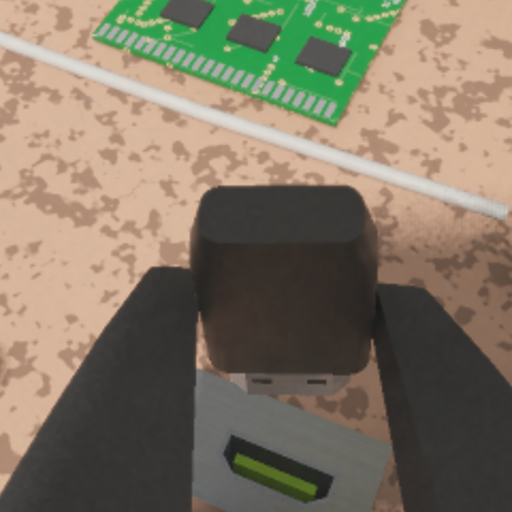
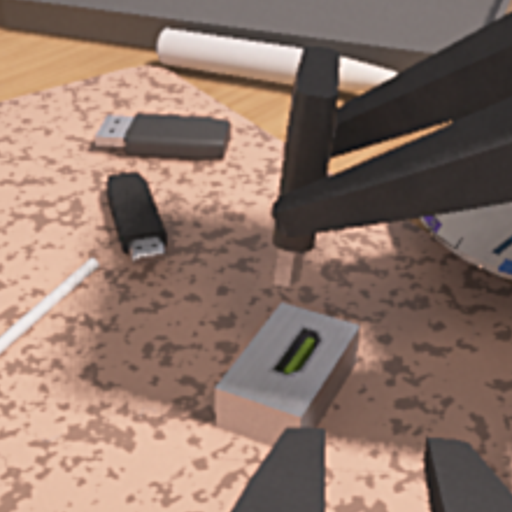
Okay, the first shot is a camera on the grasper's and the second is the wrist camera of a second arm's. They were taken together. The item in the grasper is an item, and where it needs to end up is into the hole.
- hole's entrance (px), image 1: [275, 471]
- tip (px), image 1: [290, 377]
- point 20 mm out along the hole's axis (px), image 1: [287, 399]
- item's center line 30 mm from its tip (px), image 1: [282, 253]
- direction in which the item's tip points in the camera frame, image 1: [0.14, 0.55, 0.82]
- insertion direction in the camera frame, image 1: [0.03, 0.63, 0.77]
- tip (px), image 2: [289, 261]
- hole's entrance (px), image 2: [299, 351]
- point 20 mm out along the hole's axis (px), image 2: [302, 266]
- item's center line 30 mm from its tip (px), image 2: [312, 114]
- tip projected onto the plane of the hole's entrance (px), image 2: [287, 350]
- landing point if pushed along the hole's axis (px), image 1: [277, 454]
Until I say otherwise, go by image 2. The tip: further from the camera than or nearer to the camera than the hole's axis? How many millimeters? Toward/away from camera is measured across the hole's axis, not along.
further, 0.4 mm
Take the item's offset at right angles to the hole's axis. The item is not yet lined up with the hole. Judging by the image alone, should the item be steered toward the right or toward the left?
Toward the right
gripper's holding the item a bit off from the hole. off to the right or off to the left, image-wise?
to the left
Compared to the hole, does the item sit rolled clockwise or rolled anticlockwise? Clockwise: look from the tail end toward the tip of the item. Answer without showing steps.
anticlockwise
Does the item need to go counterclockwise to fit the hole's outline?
No
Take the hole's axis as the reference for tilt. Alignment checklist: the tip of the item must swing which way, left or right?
right
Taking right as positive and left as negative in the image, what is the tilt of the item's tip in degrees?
-6°
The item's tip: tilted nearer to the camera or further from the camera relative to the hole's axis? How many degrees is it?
further, 6°
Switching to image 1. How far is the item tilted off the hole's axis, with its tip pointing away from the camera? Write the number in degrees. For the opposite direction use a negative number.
7
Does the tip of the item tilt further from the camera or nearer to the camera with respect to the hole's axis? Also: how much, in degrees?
further, 7°
